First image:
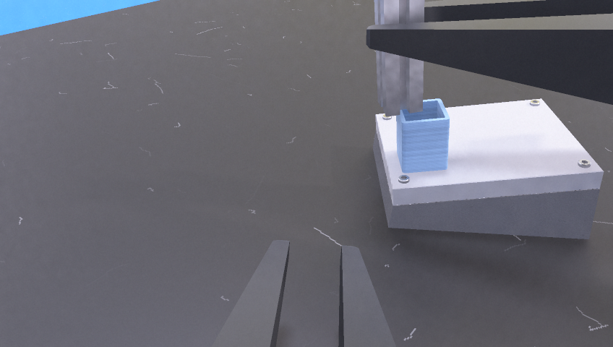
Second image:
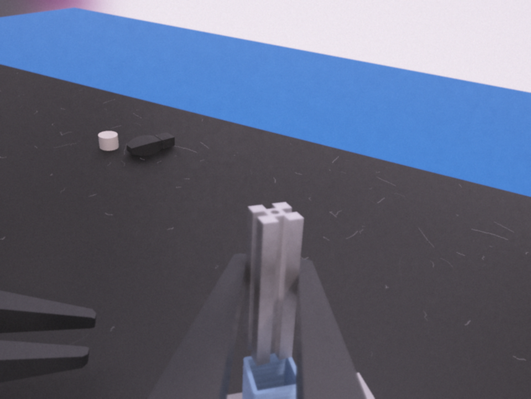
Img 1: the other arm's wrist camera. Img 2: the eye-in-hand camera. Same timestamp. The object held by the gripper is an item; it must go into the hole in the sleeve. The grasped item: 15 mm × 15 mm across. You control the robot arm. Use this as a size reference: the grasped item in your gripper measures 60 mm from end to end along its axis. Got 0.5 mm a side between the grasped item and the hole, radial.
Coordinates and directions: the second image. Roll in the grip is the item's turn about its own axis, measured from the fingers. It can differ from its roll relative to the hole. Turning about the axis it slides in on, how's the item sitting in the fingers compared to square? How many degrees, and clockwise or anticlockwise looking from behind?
26 degrees anticlockwise

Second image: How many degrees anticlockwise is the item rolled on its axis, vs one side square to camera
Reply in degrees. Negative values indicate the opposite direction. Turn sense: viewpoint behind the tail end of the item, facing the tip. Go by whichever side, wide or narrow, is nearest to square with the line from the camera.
+25

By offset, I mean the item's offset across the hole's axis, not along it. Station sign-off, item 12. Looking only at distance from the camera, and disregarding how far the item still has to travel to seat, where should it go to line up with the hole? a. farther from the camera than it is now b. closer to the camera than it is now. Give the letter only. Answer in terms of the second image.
b

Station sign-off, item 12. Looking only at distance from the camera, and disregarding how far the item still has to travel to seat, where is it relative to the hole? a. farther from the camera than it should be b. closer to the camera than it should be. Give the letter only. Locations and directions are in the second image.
a

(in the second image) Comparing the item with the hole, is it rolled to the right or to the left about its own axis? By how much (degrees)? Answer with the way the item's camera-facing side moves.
8° right

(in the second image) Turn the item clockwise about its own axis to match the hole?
yes
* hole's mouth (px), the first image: x=422, y=110
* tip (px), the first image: x=399, y=106
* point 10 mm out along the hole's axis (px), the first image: x=422, y=88
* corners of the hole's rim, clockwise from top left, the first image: x=400, y=103, x=437, y=100, x=445, y=117, x=405, y=121
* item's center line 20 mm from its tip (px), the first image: x=399, y=60
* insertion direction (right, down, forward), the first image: [0.11, 0.83, 0.55]
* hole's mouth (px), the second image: x=272, y=371
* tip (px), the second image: x=267, y=348
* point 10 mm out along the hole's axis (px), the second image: x=273, y=350
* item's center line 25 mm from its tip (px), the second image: x=270, y=296
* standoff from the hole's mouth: 2.9 mm
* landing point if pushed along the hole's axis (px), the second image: x=266, y=354
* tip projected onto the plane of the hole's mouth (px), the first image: x=399, y=112
